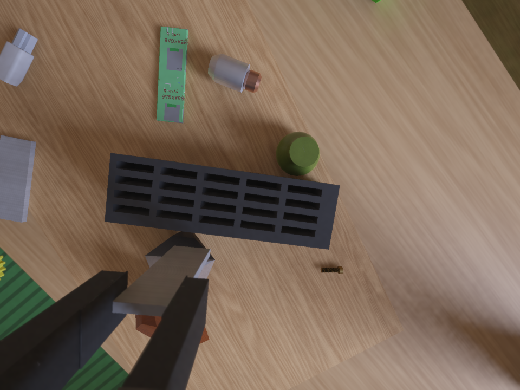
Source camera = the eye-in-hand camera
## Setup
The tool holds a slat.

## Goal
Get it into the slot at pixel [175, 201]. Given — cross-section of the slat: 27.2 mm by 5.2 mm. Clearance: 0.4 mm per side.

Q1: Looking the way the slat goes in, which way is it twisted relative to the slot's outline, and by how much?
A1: Counterclockwise, 2°
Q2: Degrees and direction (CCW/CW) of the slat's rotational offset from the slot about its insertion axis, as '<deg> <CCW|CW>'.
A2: 2 CCW
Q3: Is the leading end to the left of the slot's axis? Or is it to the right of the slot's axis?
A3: right
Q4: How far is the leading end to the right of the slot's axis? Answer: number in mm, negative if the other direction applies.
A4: 14.2
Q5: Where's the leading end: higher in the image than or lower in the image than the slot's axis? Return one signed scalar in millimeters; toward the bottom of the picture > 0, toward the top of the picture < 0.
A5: 35.8
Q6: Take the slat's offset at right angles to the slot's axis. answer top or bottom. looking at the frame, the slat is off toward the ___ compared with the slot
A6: bottom
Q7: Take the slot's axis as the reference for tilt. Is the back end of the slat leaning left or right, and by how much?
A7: Left, 2°
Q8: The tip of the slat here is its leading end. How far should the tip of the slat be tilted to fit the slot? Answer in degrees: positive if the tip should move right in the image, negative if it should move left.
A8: -2°
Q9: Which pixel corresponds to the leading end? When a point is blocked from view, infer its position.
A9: (192,250)
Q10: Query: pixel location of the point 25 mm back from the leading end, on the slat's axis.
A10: (182,263)
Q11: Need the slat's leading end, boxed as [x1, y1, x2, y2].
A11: [173, 245, 210, 255]
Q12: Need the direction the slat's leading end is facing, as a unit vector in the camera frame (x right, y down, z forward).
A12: [-0.01, -0.10, 1.00]
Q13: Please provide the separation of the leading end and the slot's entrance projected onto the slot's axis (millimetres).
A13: 11.5
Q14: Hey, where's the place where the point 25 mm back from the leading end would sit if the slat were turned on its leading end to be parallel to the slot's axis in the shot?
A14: (183,263)
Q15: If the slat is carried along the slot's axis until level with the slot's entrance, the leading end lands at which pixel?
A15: (195,245)
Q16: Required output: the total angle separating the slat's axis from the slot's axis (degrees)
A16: 2
